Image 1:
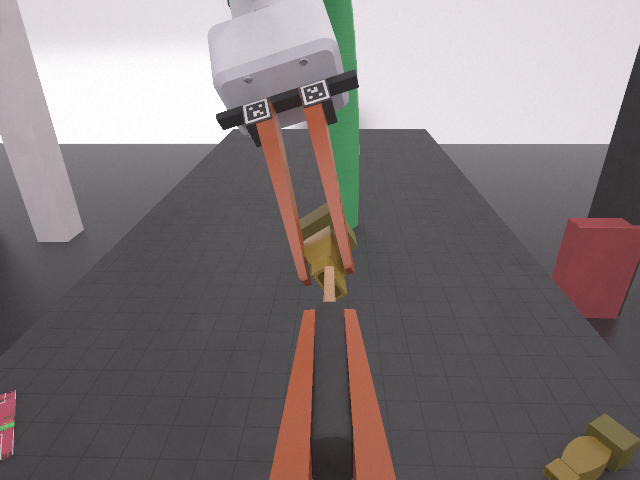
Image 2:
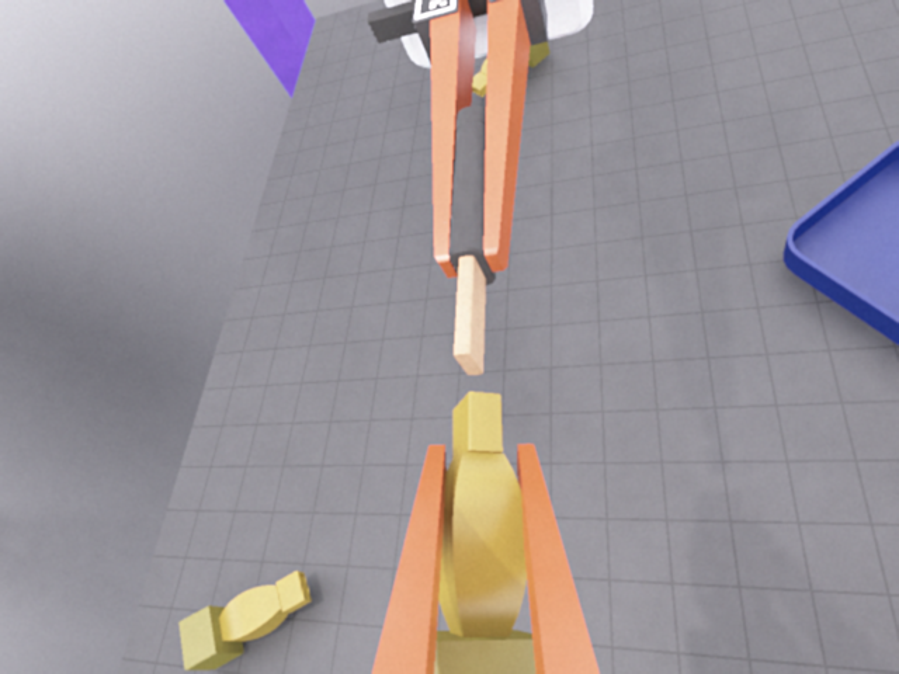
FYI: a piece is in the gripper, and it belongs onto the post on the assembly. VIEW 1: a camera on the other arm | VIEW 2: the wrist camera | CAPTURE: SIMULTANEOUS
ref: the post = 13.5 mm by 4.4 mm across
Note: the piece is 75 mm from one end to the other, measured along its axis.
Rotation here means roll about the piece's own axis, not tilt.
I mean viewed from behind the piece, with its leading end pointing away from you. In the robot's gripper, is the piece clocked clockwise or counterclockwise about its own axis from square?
clockwise
